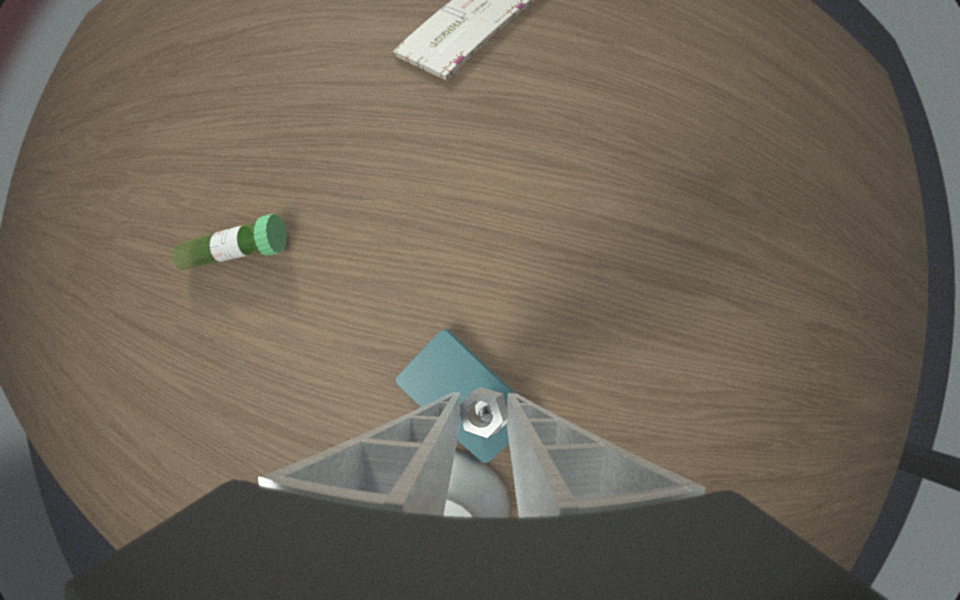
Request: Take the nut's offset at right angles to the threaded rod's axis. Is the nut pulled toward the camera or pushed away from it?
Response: pulled
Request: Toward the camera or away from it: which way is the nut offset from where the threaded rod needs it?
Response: Toward
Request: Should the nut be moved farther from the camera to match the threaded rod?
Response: Yes
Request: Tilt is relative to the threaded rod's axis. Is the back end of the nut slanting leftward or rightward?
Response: It slants leftward.
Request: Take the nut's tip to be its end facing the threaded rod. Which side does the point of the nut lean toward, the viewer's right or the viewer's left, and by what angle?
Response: The viewer's right, 21°
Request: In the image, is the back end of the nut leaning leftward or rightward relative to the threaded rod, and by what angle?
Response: Leftward, 21°
